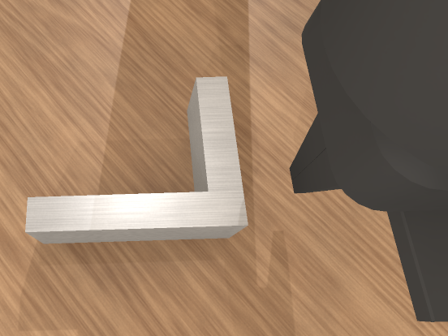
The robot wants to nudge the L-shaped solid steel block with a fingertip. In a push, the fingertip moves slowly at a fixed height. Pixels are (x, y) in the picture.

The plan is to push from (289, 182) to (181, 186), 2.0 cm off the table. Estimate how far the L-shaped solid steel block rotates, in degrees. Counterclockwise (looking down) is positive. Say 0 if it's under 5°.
0
